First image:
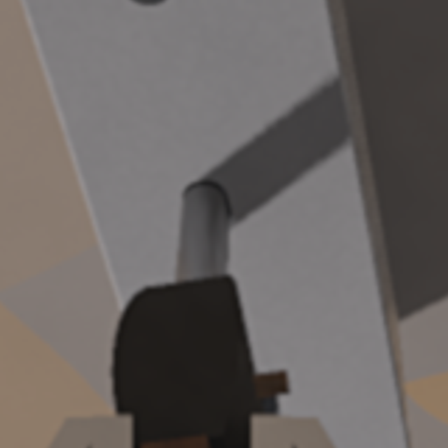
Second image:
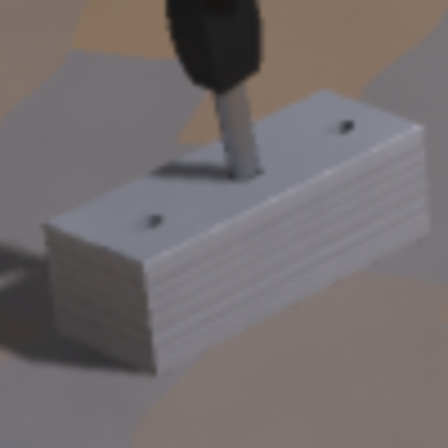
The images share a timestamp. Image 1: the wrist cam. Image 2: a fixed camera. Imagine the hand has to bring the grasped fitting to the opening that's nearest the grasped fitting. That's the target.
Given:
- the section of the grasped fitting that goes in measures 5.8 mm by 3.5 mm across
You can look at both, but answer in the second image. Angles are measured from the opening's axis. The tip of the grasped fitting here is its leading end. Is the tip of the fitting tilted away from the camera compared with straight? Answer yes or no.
yes

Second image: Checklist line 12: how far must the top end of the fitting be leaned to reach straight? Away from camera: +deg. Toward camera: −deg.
5°

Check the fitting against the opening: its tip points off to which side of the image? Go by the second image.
Right

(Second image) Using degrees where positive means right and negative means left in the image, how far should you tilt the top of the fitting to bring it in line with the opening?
6°
